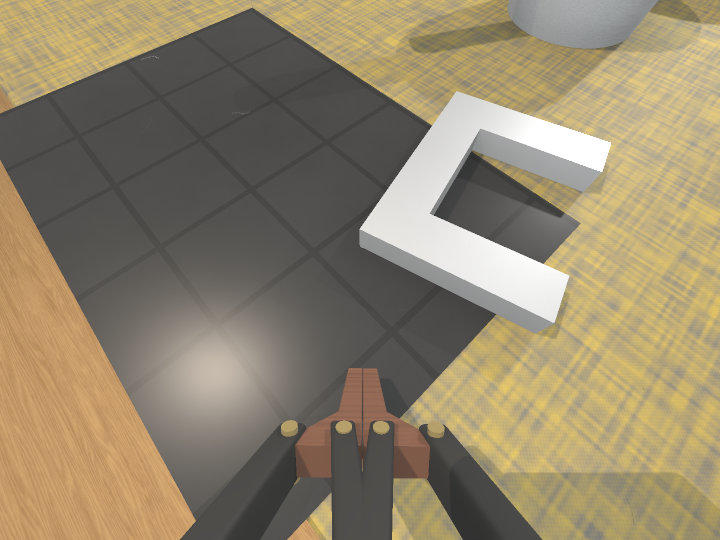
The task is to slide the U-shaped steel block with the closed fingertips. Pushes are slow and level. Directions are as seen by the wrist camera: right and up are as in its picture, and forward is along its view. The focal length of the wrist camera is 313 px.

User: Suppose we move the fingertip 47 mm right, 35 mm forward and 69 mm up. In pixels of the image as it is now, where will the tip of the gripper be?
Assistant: (455, 219)

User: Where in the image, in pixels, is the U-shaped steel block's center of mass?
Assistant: (473, 186)

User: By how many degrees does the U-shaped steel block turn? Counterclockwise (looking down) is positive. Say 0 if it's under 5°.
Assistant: 0

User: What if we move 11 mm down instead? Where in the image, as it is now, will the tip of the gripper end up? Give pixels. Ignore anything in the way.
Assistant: (362, 409)

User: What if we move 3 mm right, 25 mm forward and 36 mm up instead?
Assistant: (368, 286)

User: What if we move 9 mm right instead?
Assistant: (386, 380)

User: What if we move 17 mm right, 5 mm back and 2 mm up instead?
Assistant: (407, 378)

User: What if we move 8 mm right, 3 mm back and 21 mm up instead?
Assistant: (384, 327)

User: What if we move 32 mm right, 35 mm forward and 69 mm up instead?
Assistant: (425, 219)

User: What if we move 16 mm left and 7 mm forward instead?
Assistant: (324, 374)
